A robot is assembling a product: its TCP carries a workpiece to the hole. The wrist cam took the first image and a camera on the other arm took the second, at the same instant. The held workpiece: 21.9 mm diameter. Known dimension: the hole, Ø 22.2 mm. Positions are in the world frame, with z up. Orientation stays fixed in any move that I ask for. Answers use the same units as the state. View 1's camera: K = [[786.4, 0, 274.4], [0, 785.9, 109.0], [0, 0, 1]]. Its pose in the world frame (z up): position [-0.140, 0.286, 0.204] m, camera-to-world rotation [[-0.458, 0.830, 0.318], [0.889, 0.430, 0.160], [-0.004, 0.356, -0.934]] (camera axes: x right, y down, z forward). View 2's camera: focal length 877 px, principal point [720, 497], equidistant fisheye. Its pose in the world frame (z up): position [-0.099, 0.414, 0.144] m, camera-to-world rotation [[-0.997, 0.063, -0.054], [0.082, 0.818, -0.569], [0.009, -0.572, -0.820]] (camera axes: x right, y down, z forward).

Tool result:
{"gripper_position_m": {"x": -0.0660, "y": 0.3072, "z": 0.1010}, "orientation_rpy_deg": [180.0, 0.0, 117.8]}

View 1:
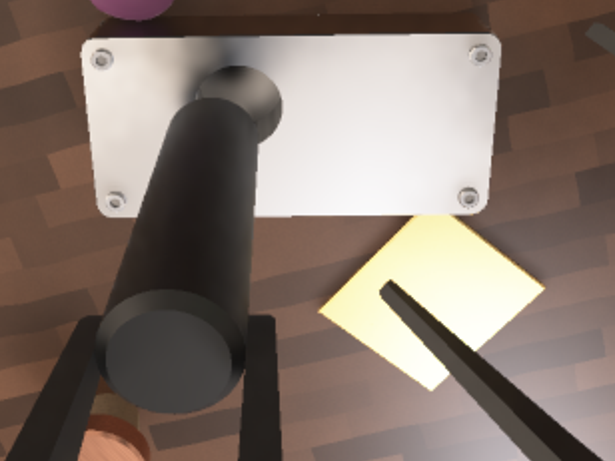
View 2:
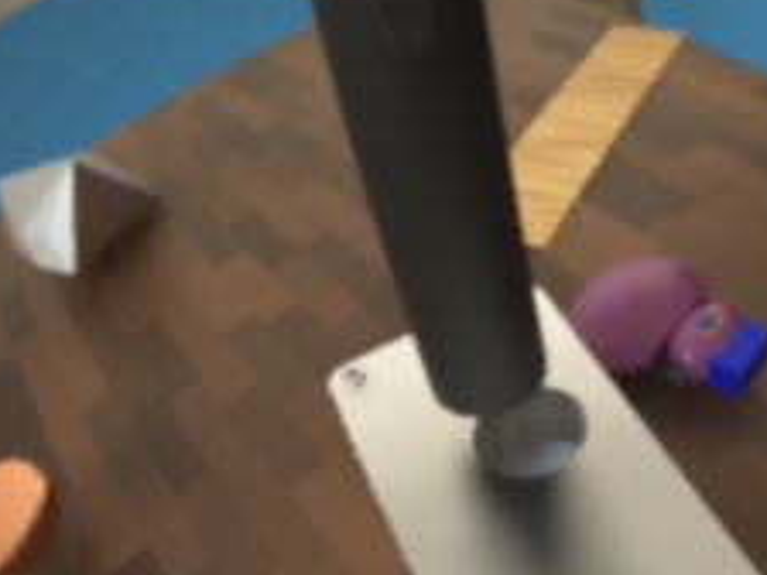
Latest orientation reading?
[180.0, 0.0, 117.8]
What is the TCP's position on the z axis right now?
0.1010
